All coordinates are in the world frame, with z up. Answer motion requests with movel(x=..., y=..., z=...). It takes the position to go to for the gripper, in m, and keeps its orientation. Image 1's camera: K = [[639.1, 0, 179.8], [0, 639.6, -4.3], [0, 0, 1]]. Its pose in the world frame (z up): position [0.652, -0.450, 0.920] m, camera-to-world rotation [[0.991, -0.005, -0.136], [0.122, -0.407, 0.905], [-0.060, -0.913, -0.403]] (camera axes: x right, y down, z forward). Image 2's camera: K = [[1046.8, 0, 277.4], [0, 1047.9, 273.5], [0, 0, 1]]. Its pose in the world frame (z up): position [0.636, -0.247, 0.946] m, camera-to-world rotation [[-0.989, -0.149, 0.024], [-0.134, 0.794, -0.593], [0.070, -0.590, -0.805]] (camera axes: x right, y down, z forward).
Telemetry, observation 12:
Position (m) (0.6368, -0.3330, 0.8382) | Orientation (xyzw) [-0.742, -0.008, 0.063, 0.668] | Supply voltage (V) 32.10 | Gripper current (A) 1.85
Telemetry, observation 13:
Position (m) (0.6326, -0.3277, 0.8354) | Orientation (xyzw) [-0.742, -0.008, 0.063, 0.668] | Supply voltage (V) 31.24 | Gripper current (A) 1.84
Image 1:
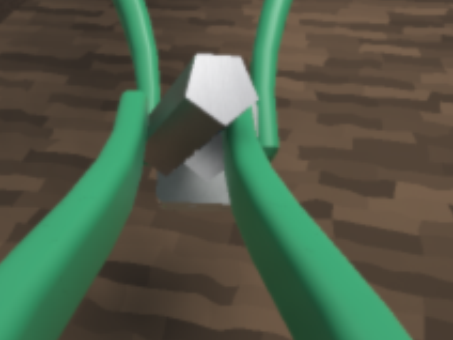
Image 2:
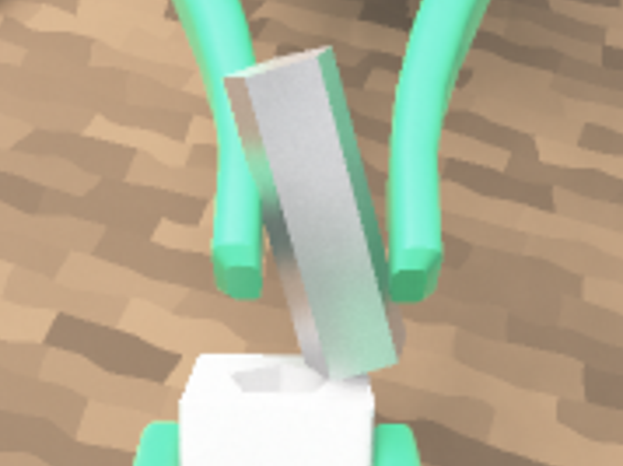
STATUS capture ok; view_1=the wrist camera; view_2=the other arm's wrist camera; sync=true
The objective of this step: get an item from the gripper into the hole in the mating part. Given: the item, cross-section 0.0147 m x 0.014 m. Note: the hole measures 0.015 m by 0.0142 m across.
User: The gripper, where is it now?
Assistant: (0.6326, -0.3277, 0.8354)
